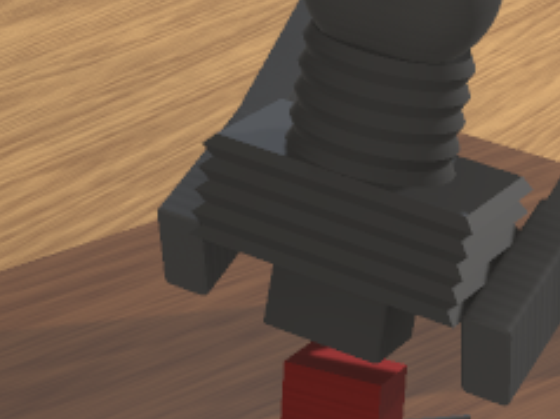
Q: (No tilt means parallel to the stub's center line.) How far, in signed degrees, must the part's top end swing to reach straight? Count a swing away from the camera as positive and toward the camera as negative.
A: +3°

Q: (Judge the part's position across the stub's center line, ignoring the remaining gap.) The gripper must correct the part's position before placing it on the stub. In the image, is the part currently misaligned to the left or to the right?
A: To the left

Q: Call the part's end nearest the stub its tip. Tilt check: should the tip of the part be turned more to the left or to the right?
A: right

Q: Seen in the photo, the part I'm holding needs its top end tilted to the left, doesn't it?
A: Yes
